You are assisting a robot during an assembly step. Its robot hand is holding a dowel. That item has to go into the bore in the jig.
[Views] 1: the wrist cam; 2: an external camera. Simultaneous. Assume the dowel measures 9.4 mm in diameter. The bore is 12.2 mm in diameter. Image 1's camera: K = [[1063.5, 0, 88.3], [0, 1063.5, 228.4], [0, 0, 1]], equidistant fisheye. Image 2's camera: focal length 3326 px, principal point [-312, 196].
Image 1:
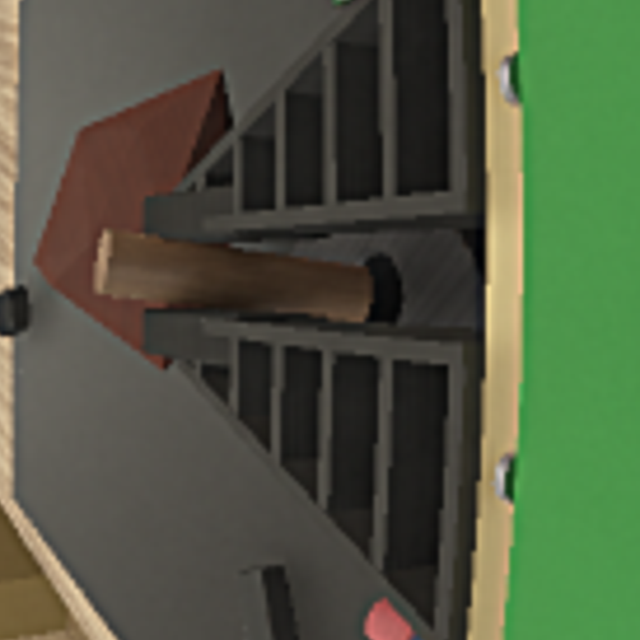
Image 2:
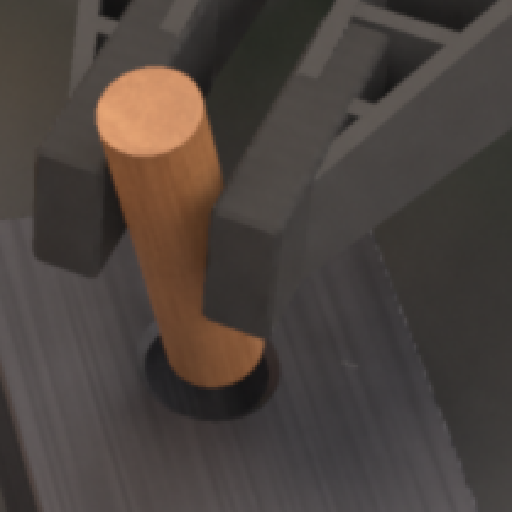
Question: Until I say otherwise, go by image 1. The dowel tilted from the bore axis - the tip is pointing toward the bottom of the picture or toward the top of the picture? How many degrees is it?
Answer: down, 12.0 degrees

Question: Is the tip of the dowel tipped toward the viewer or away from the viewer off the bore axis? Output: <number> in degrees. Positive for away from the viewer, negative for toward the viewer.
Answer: -11.6

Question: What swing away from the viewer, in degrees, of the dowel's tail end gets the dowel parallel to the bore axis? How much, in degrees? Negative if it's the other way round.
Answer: -11.6
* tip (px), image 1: [359, 296]
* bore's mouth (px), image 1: [375, 292]
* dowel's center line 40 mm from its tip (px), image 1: [106, 261]
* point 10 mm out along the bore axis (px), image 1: [322, 297]
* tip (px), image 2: [214, 344]
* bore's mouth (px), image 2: [207, 363]
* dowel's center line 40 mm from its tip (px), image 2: [150, 114]
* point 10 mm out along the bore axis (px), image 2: [220, 300]
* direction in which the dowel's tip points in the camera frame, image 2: [0.27, 0.54, 0.80]
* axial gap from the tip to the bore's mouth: 3 mm
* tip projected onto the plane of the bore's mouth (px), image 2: [210, 364]
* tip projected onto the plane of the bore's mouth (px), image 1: [375, 294]

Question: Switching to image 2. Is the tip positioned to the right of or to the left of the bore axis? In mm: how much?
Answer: 0 mm
